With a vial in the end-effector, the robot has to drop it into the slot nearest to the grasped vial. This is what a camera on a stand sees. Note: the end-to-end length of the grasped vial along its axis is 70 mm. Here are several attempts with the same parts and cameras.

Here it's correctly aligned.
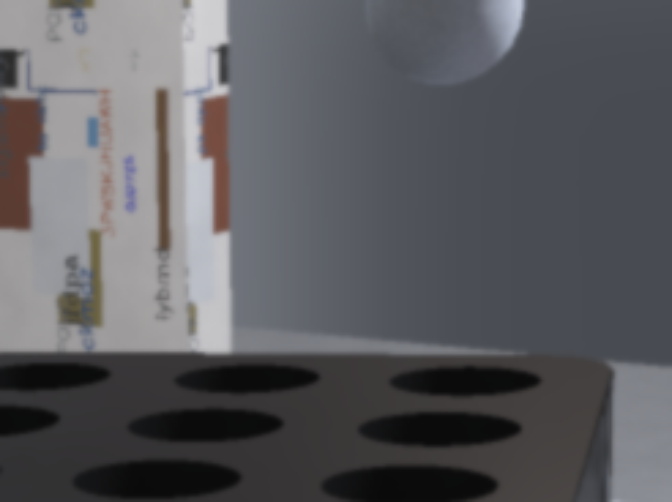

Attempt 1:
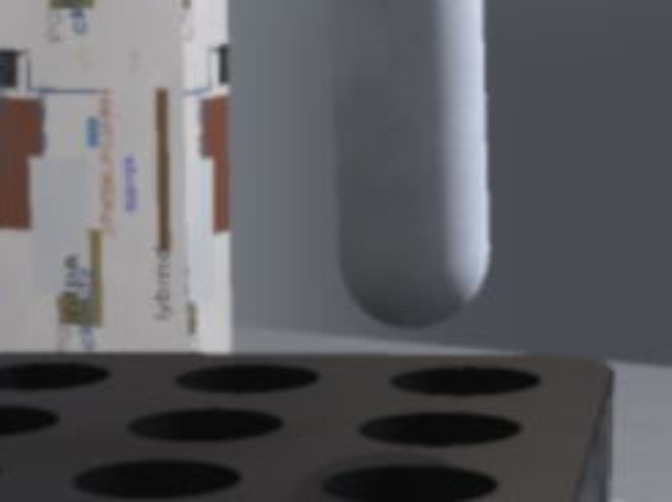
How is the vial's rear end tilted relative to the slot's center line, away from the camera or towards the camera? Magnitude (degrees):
towards, 3 degrees

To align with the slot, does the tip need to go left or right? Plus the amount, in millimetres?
right, 2.8 mm

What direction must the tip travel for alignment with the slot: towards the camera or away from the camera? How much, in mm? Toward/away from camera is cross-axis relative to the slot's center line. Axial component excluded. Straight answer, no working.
towards, 4.3 mm

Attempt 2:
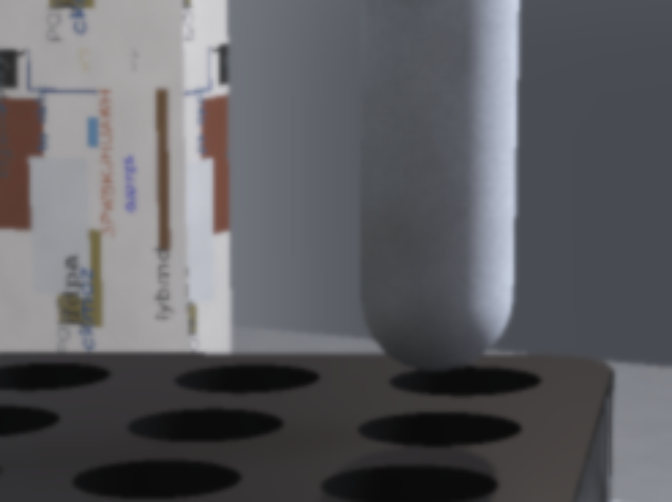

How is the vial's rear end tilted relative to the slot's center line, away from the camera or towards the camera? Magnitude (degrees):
0 degrees

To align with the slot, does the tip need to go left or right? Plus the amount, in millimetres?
right, 0.5 mm

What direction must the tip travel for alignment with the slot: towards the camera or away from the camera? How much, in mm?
towards, 0.2 mm

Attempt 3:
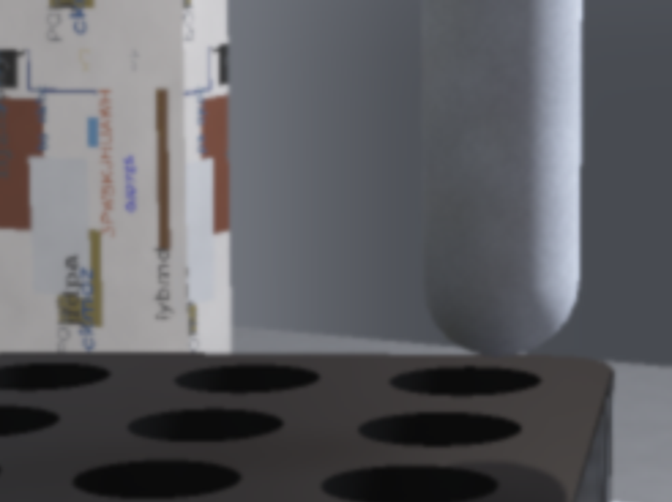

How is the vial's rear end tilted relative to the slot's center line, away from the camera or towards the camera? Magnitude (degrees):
away, 3 degrees

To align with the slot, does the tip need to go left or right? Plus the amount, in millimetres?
left, 6.5 mm

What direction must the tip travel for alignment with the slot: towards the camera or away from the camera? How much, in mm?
away, 4.3 mm

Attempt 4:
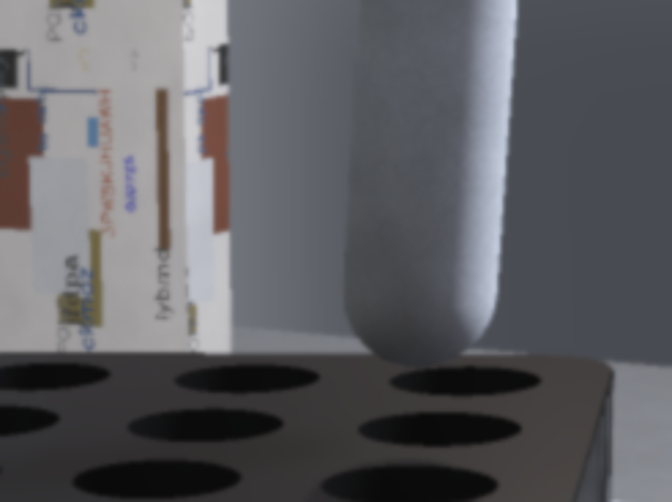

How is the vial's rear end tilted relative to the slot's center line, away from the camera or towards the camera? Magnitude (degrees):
towards, 2 degrees

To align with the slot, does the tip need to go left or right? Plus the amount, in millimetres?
right, 2.8 mm

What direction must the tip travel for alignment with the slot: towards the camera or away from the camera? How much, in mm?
away, 3.9 mm

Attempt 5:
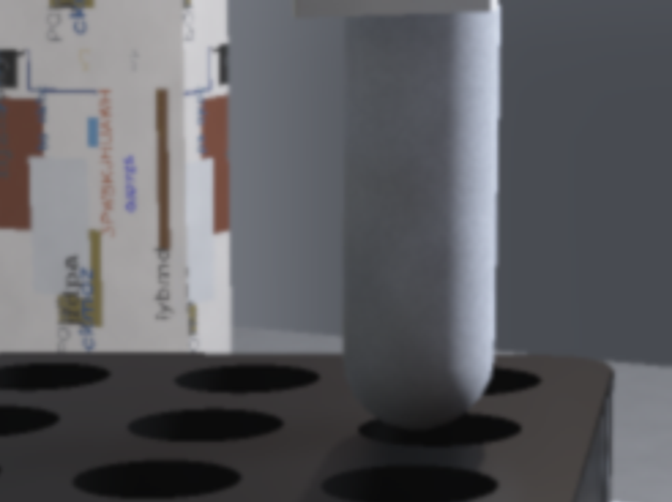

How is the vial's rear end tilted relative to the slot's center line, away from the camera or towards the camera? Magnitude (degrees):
0 degrees

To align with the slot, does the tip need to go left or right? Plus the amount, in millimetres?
right, 2.4 mm

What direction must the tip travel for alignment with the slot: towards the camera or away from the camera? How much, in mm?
towards, 0.6 mm

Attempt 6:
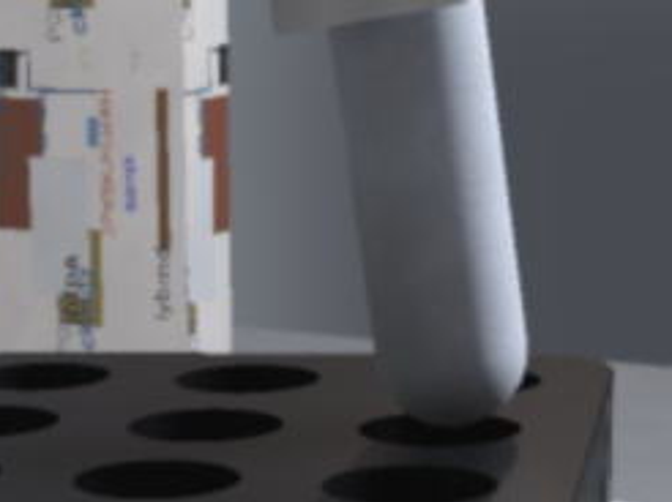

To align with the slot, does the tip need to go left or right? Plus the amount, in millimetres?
left, 2.3 mm

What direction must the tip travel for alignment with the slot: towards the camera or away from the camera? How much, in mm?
towards, 1.5 mm

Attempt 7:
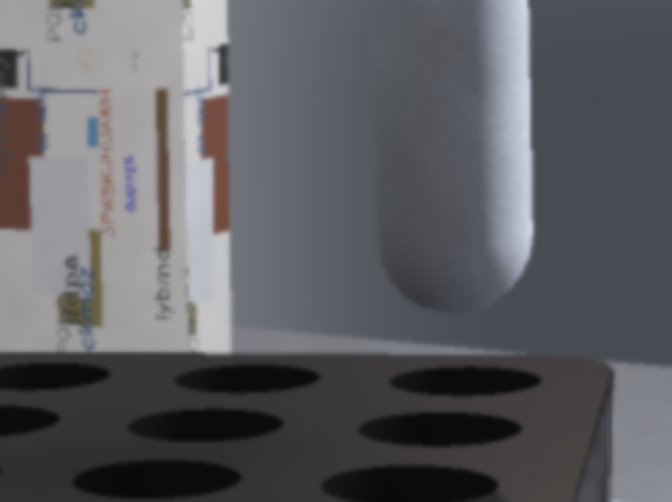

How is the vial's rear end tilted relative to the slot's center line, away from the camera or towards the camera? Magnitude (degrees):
away, 1 degree

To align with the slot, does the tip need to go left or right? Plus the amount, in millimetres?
left, 1.7 mm

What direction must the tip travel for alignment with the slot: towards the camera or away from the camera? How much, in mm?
away, 2.8 mm
